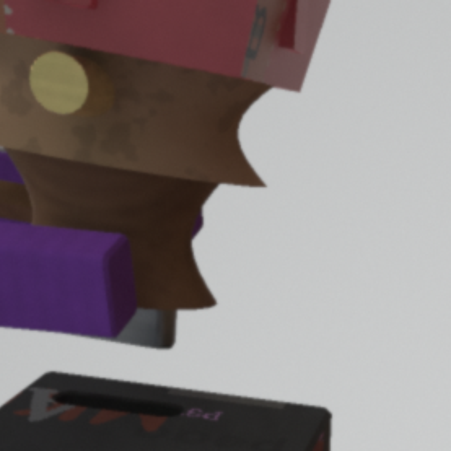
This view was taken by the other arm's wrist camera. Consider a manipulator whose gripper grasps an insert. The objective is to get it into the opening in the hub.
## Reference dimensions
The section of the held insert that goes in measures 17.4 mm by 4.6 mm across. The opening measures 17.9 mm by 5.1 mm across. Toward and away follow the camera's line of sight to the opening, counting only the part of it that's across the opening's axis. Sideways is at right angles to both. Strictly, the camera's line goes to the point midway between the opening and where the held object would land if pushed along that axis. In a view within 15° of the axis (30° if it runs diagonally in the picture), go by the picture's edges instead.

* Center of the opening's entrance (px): (119, 403)
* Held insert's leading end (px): (111, 338)
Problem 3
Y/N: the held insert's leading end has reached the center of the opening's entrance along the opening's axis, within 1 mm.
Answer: No
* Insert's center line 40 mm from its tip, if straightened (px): (94, 19)
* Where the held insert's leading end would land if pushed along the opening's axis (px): (115, 410)
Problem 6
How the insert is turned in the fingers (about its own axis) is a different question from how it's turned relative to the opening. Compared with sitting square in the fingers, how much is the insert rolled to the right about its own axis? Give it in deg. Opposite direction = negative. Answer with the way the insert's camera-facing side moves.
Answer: -2
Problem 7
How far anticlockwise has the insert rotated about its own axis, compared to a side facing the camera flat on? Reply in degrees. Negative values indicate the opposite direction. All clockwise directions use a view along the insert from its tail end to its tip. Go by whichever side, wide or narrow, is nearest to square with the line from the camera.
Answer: -19
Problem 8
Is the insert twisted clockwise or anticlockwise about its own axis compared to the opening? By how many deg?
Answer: 0°
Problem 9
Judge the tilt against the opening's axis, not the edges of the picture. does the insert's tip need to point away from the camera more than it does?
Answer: yes
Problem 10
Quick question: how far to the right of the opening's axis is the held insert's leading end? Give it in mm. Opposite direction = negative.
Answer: -0.6
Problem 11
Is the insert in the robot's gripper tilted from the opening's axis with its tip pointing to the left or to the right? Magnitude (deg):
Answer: Left, 4°
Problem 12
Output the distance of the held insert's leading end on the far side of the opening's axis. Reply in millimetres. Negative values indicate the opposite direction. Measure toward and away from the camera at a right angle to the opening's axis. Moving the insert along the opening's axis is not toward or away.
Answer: -2.6
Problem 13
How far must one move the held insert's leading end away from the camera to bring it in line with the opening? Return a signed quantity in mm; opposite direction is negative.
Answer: 2.6
